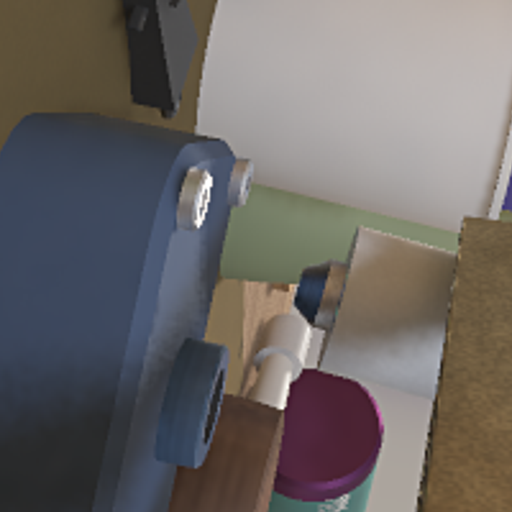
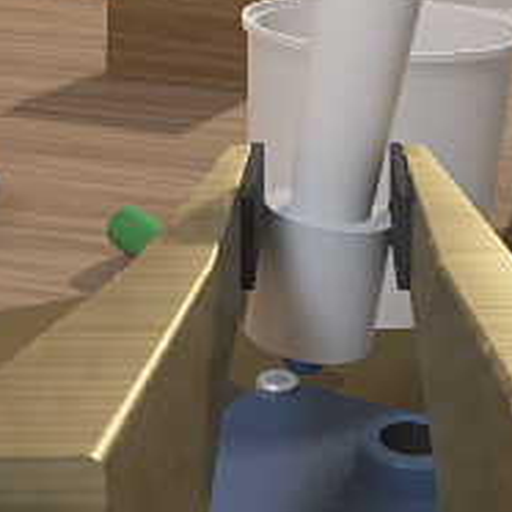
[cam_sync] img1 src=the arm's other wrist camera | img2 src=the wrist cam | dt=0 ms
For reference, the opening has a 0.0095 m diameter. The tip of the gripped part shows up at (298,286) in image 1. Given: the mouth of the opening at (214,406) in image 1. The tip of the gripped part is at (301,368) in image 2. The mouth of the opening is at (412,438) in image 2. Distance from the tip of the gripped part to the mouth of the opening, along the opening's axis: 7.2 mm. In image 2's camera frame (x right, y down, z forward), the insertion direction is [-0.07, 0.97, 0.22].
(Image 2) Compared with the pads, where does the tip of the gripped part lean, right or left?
left
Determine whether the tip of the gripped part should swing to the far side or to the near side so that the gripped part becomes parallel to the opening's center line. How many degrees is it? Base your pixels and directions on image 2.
2° to the far side
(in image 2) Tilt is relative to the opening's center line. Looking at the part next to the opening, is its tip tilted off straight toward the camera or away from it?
Its tip is tilted off toward the camera.
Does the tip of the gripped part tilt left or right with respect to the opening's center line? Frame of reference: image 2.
left
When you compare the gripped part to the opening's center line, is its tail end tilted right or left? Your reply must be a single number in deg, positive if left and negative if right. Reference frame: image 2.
-6
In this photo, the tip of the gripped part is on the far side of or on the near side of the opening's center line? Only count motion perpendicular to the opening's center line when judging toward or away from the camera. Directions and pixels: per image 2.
far side
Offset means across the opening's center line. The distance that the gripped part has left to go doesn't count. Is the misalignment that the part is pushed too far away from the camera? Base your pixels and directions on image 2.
Yes
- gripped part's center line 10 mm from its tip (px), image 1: (375,307)
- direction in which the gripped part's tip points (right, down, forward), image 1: [-0.95, -0.28, -0.12]
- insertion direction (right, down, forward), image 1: [-0.98, -0.20, -0.05]
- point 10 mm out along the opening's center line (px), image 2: (417,373)
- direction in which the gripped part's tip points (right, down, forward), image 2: [-0.17, 0.97, 0.18]
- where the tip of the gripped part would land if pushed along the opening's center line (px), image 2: (298,414)
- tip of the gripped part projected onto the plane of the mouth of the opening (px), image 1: (240,274)
